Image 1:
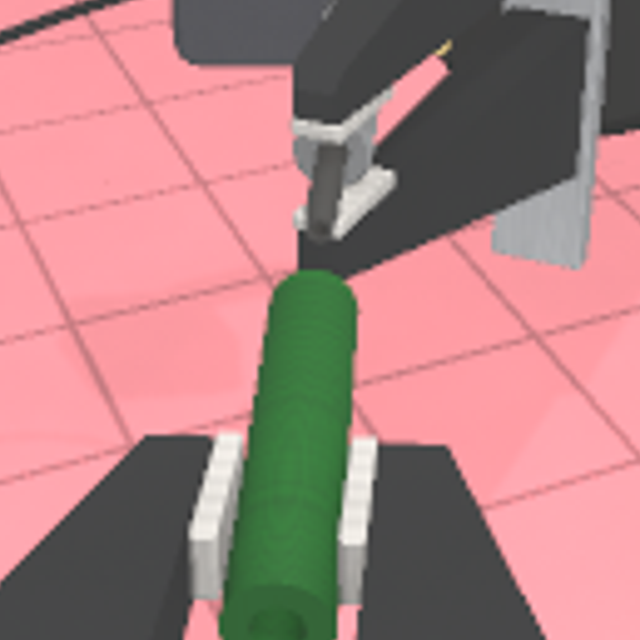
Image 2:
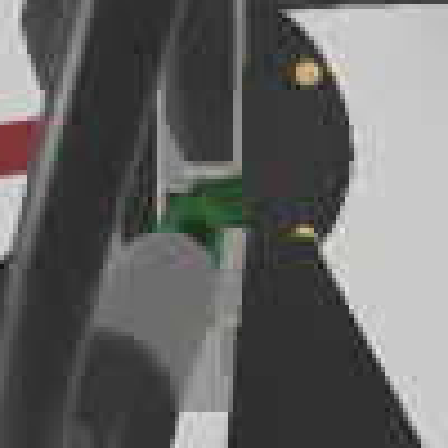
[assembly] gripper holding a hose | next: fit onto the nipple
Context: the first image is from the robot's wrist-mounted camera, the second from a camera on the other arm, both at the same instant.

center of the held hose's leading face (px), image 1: [313, 308]
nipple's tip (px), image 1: [318, 229]
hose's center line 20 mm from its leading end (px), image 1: [301, 416]
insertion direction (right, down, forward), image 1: [0.02, -0.58, 0.81]
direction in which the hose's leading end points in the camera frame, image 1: [-0.01, -0.59, 0.81]
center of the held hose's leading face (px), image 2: [194, 234]
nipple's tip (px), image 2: [185, 249]
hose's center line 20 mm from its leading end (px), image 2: [207, 218]
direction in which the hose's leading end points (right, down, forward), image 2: [0.00, 0.13, -0.99]
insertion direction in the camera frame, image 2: [0.00, 0.16, -0.99]
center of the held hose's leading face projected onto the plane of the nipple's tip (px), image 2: [180, 259]
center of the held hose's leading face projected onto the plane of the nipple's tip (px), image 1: [328, 226]
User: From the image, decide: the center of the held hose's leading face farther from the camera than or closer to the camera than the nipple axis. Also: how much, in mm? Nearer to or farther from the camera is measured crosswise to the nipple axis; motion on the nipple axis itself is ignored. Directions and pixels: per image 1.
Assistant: 0.6 mm closer
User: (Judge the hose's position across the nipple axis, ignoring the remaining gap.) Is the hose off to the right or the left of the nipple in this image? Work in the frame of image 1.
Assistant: The right
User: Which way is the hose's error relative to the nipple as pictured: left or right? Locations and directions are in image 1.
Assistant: Right
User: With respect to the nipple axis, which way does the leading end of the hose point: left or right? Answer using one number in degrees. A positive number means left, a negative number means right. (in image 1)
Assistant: 2
